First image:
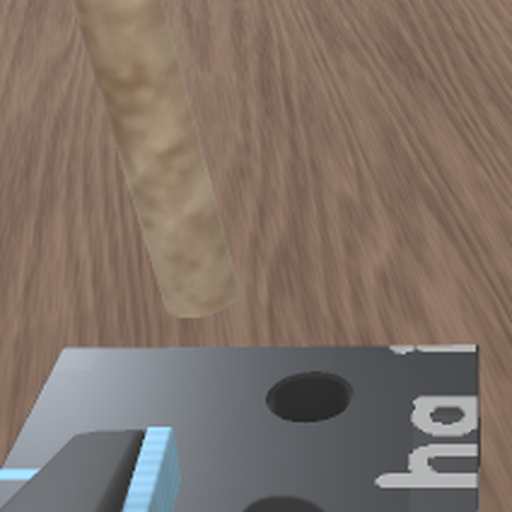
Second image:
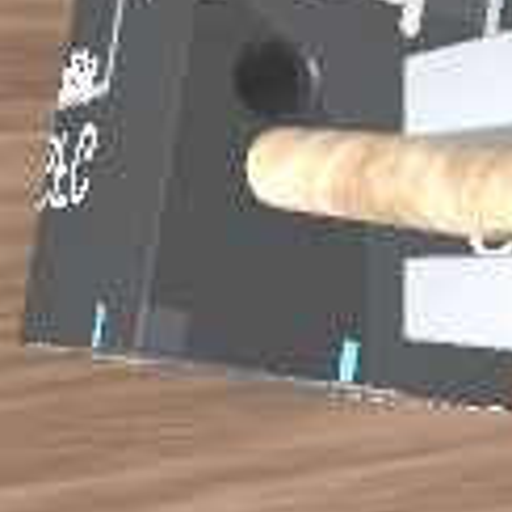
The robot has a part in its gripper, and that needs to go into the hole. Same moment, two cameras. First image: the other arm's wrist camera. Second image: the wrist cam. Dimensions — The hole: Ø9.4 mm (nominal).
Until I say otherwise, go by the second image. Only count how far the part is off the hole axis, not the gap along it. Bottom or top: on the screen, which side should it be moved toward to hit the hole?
top
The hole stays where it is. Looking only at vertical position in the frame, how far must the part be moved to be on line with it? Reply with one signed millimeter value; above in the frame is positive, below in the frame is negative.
+9.6 mm
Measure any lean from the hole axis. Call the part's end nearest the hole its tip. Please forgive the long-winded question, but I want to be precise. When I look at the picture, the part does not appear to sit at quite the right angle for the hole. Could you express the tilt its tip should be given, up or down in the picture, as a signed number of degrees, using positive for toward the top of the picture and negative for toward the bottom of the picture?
-6°
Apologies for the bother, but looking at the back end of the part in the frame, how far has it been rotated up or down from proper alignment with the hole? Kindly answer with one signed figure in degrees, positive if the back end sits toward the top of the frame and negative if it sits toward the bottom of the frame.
-6°
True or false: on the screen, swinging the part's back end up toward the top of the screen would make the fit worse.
False
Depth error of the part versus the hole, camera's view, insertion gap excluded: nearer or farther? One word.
nearer
